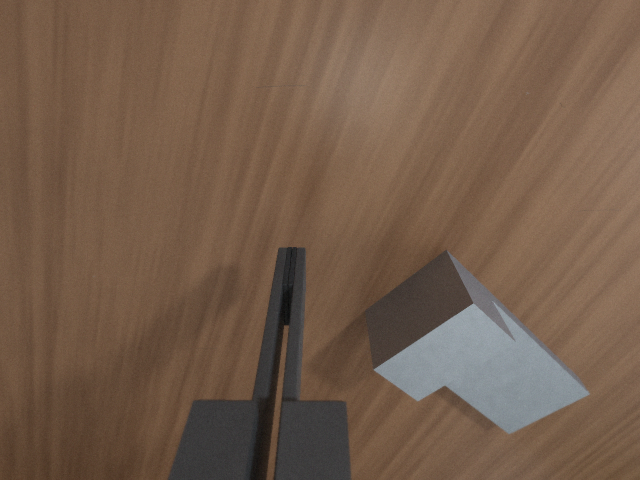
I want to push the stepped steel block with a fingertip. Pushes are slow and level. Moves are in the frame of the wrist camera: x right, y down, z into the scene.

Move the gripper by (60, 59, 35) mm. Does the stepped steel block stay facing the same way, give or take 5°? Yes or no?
No

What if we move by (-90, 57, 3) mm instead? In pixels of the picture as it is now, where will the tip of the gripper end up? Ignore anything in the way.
(64, 411)

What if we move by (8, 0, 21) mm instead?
(315, 263)

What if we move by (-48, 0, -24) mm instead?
(137, 271)

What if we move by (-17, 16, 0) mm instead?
(248, 307)

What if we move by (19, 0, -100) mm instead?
(386, 317)
